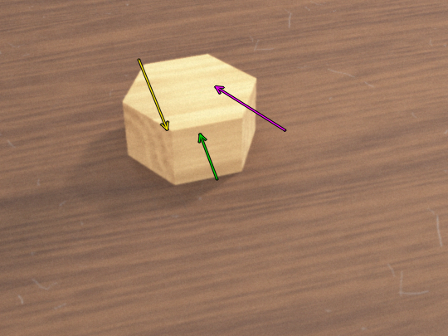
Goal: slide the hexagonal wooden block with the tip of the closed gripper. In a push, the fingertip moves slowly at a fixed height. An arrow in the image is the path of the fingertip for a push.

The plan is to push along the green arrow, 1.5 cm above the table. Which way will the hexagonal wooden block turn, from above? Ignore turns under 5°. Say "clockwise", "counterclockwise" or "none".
none

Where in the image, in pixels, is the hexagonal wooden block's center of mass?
(191, 116)

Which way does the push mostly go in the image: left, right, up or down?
up

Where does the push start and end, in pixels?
From (217, 179) to (200, 134)
